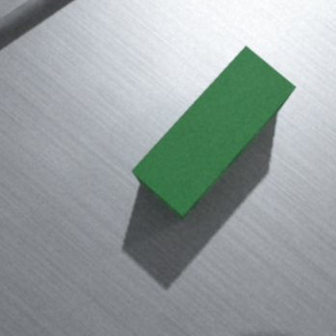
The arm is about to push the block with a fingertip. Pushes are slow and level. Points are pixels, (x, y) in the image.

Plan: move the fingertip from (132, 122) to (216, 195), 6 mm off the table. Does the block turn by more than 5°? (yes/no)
yes
